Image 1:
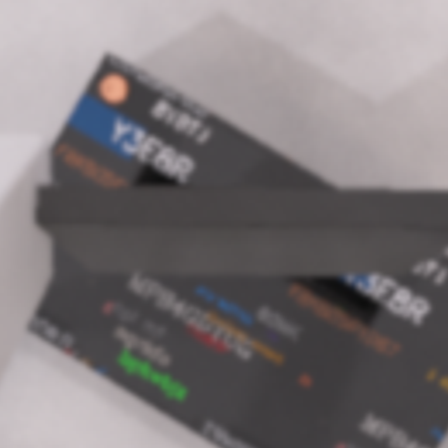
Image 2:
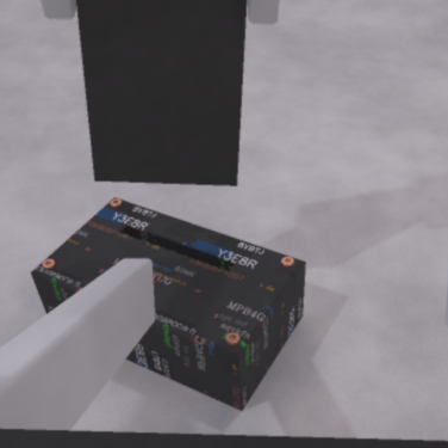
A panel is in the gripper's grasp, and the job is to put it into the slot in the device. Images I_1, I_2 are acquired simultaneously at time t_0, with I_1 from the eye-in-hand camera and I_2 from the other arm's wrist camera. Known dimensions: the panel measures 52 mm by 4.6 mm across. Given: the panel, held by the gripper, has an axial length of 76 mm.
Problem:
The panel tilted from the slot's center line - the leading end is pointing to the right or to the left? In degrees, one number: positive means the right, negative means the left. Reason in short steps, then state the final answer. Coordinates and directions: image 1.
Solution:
Leading end at (247, 261)
50 mm back along its center line: (255, 230)
If it were straight, that would be at (220, 283)
The difference has a component of 34.1 px to the right
At about 7.51 px/mm, that's 34.1 / 7.51 = 4.5 mm
Its tail end leans asin(4.5 / 50) = 5° that way, so its leading end points to the left
Answer: -5

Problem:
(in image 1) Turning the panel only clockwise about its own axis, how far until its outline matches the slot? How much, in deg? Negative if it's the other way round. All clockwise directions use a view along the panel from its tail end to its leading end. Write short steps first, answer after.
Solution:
Across its leading end, its midline runs from (92, 259) to (400, 262)
Matched to the slot, that would run from (115, 181) to (379, 340)
So it's rolled about 31° anticlockwise
Answer: 31

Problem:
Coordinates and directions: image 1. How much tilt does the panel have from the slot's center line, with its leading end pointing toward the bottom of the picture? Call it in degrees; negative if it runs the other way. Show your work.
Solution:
Leading end at (247, 261)
50 mm back along its center line: (255, 230)
If it were straight, that would be at (220, 283)
The difference has a component of 53.6 px toward the top of the picture
At about 7.52 px/mm, that's 53.6 / 7.52 = 7.1 mm
Its tail end leans asin(7.1 / 50) = 8° that way, so its leading end points toward the bottom of the picture
Answer: 8
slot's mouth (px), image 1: (257, 243)
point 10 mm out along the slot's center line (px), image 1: (254, 246)
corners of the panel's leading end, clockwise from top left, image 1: (93, 245), (400, 249), (400, 276), (92, 272)
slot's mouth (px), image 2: (176, 246)
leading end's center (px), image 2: (166, 181)
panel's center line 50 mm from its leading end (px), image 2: (163, 39)
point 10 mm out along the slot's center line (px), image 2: (173, 227)
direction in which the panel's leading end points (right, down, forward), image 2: [-0.06, 0.80, 0.60]
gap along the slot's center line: 33.1 mm
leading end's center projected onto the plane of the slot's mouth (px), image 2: (176, 248)
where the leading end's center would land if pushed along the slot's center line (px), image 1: (259, 250)
